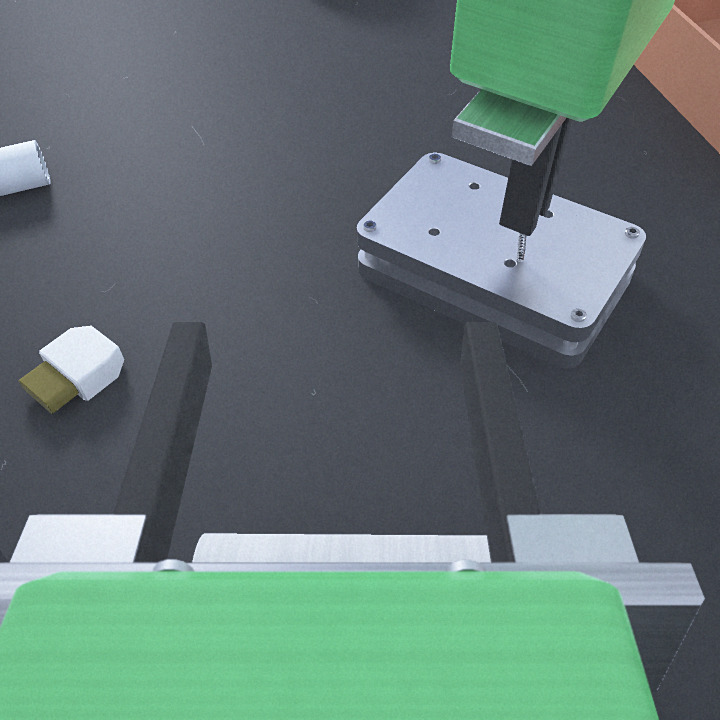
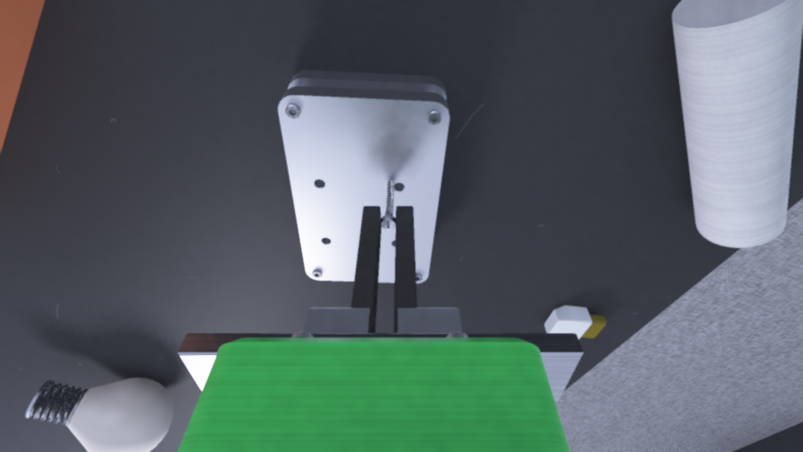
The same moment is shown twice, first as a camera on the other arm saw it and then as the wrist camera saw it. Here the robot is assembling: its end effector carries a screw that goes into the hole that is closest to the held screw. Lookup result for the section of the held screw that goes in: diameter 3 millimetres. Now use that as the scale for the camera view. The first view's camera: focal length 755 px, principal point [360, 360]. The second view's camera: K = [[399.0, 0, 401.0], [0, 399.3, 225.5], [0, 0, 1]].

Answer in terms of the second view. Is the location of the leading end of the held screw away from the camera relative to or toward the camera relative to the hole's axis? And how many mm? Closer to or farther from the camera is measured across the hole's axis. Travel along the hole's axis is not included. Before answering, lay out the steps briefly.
The second view: tip at [391, 182], hole at [399, 187]
The first view: tip at [520, 259], hole at [510, 262]
Let g be the gap along the axis, d the offset away from the second view's camera, and s the offset to the right in the second view
s ≈ -3.3 mm
In the second view it looks -1.8 mm out along the axis: 0.59 g + 0.8 d + 0.01 s = -1.8
In the first view it looks 3.3 mm across the axis (right is positive): -0.94 d - 0.33 s = 3.3
Solving: g = 0.2 mm, d = -2.4 mm
Final answer: toward, 2.4 mm

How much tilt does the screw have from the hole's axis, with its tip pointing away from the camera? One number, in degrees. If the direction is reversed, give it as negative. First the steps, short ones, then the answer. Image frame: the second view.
If it were straight, the screw would be seen about 36° from end-on
It's seen about 40° from end-on
Its tail end leans 40 - 36 = 4° away from the camera, so its tip points toward the camera
Final answer: -4

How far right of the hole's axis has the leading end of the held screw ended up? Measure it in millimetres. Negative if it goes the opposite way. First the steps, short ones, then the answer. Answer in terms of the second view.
Tip at [391, 182], hole at [399, 187]
Gap along the axis ≈ 0.2 mm
Pushed straight in, it lands at [391, 182]
Its miss has a component of 8.2 px left
Scale that way ≈ 2.48 px/mm
Offset = 8.2 / 2.48 = 3.3 mm
Final answer: -3.3
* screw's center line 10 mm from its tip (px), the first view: [522, 238]
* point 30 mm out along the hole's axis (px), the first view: [521, 198]
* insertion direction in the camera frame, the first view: [0.03, 0.62, 0.78]
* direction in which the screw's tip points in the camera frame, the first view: [0.08, 0.66, 0.75]
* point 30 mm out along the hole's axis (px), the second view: [397, 238]
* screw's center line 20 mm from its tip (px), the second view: [388, 218]
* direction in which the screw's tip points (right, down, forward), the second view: [0.03, -0.72, 0.69]
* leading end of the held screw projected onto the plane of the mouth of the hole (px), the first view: [520, 260]

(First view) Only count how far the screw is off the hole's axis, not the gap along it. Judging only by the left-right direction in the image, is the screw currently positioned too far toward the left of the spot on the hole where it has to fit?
No

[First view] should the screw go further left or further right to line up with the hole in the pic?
further left

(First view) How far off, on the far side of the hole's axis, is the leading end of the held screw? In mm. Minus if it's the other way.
2.3

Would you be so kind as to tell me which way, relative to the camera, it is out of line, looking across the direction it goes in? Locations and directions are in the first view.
Away from the camera
